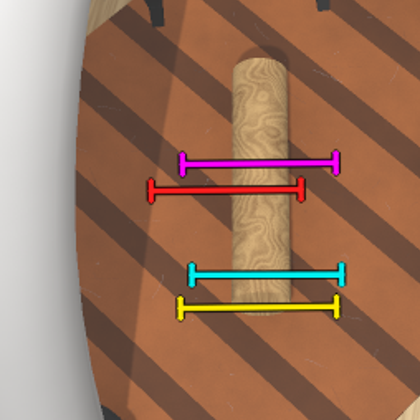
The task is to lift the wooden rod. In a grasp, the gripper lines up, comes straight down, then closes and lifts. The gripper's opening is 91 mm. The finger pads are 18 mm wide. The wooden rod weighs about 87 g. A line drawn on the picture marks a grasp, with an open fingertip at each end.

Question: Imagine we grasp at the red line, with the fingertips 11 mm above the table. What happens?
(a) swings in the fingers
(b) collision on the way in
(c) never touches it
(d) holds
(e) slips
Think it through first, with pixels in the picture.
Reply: Open fingertips: (151, 190) and (301, 189)
Way in: clear.
The fingers overlap it by 23 mm from their tips.
Width at the pads: 33 mm
Once gripped, the pads press on it head-on.
Weight: about 87 g
Center of mass: (260, 183), 2 mm horizontally from the middle of where it's gripped
The pads can hold that.
Answer: d
